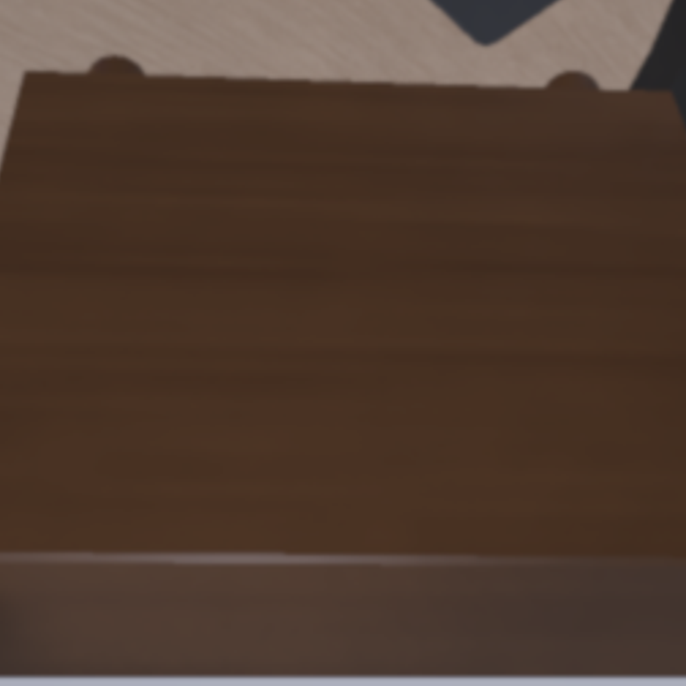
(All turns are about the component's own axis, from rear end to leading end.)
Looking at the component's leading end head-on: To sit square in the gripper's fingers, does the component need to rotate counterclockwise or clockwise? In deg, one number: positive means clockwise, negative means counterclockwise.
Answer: 7
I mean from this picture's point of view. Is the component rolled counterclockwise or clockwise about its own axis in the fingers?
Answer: Clockwise
